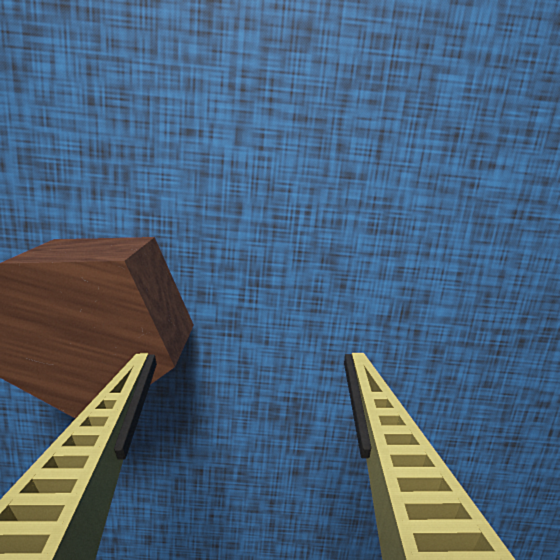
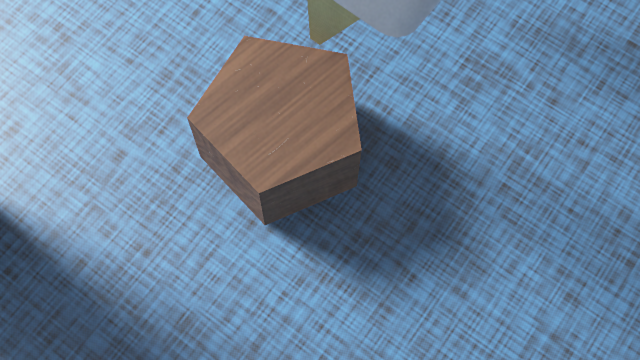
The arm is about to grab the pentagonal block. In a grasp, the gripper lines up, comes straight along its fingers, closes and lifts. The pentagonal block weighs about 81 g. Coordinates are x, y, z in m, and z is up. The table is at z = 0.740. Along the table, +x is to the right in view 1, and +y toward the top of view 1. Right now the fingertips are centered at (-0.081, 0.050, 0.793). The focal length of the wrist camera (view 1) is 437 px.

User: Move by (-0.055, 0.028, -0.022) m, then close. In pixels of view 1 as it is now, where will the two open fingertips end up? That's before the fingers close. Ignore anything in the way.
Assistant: (19, 263) and (193, 262)

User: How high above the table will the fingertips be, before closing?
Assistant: 0.031 m

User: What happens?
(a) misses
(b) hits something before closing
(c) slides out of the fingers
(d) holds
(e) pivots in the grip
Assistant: b
